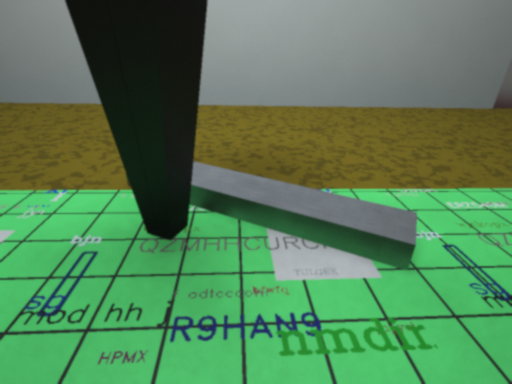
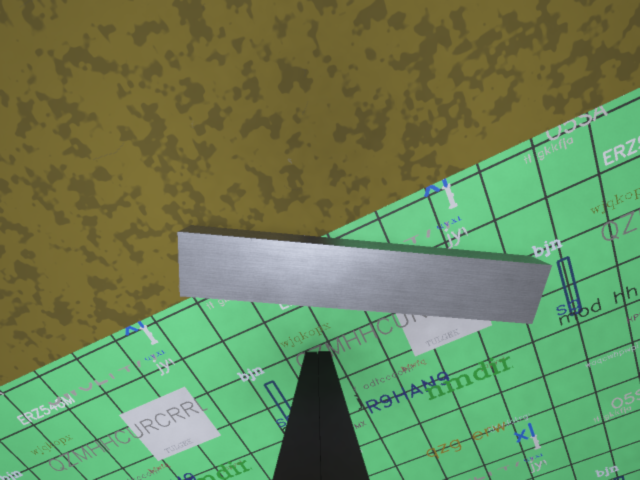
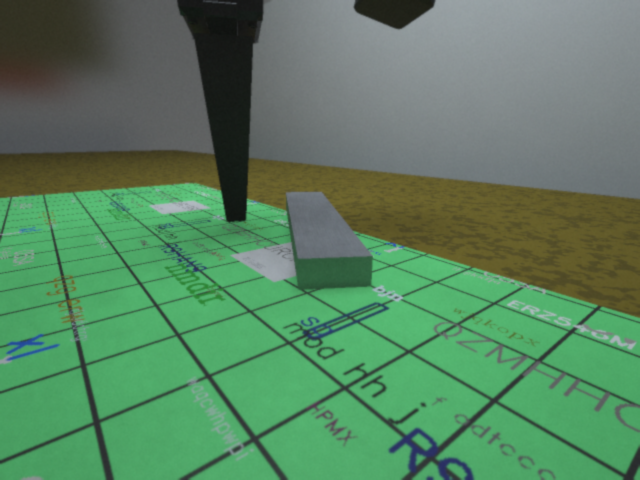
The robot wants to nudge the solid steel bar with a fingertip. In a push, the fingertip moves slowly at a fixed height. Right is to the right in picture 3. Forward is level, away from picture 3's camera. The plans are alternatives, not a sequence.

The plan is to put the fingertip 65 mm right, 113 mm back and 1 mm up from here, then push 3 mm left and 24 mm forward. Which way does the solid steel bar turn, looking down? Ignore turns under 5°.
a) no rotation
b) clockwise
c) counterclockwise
a

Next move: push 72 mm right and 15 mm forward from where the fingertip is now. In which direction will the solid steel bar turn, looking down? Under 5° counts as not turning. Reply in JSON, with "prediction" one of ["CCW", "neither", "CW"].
{"prediction": "CW"}

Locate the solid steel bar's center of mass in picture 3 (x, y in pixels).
[314, 223]

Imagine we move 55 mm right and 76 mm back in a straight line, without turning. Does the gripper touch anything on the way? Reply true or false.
true

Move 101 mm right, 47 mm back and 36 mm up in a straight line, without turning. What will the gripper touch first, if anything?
Nothing
